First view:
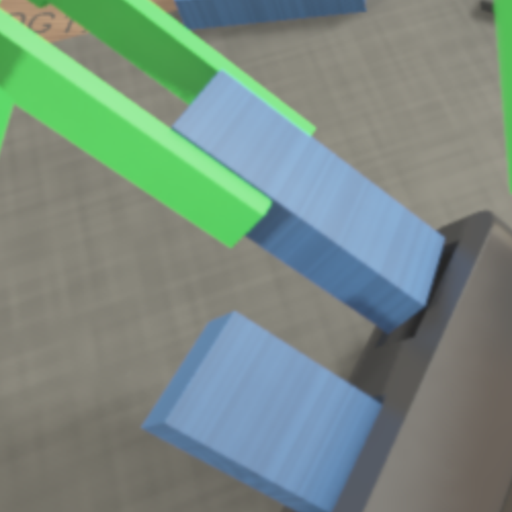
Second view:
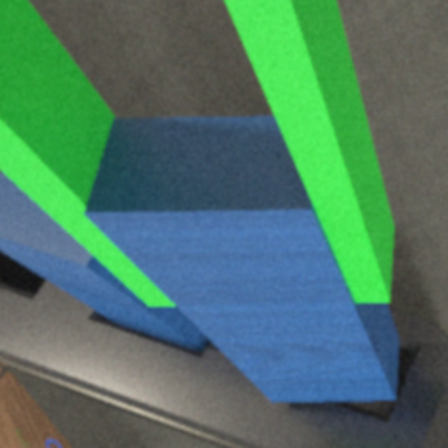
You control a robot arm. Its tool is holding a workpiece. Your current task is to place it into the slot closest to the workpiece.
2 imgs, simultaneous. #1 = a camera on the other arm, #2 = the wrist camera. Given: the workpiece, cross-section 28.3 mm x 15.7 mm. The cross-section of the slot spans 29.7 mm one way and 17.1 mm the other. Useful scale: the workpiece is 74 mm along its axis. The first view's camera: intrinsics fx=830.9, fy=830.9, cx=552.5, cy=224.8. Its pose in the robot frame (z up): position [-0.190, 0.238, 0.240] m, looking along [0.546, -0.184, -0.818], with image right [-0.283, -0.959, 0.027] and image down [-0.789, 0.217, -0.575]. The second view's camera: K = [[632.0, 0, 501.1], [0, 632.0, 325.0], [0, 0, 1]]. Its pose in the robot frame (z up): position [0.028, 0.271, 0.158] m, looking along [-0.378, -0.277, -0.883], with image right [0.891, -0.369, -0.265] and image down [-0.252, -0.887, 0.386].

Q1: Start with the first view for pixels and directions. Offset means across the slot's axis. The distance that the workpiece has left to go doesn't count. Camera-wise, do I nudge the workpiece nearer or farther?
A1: farther
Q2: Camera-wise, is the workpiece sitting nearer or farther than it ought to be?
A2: nearer
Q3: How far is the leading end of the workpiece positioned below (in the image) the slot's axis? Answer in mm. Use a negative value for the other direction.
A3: -2
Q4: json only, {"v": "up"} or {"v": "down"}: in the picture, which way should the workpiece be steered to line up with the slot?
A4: {"v": "down"}
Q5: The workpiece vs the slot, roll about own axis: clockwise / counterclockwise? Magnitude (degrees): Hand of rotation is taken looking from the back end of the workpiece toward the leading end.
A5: Counterclockwise, 21°
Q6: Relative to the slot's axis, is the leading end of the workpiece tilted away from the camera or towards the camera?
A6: Towards
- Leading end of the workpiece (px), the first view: x=417, y=284
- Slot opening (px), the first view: x=417, y=293
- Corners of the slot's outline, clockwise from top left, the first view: x=421, y=257, x=455, y=245, x=413, y=333, x=379, y=342
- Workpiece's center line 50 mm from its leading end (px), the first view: x=266, y=175
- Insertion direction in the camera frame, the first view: [0.68, 0.59, 0.44]
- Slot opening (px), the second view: x=342, y=362
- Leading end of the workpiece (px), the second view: x=337, y=369
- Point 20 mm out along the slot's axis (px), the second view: x=316, y=331
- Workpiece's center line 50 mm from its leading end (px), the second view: x=268, y=258
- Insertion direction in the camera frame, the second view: [0.04, 0.38, 0.93]
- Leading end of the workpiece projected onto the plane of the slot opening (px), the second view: x=340, y=372
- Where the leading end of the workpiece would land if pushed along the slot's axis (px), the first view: x=424, y=289
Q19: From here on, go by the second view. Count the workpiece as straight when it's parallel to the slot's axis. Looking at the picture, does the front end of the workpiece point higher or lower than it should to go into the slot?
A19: lower
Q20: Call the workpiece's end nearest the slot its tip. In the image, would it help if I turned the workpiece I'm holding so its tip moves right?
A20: Yes
